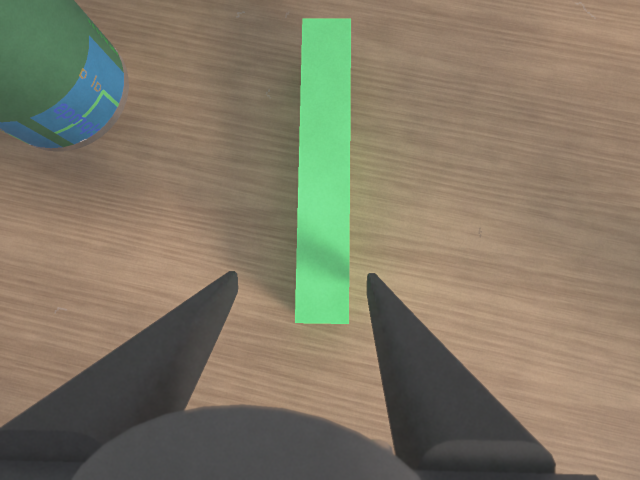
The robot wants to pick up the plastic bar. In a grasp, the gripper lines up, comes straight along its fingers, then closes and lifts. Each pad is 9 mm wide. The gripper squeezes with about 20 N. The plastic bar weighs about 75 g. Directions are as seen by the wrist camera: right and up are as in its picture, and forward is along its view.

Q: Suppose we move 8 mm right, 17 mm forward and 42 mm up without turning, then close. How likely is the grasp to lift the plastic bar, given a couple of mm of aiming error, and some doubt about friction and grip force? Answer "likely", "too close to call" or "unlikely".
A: likely

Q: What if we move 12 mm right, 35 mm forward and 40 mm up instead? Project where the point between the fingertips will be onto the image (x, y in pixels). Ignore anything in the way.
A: [332, 188]

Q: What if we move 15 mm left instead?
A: [263, 282]

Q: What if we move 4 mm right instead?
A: [313, 282]
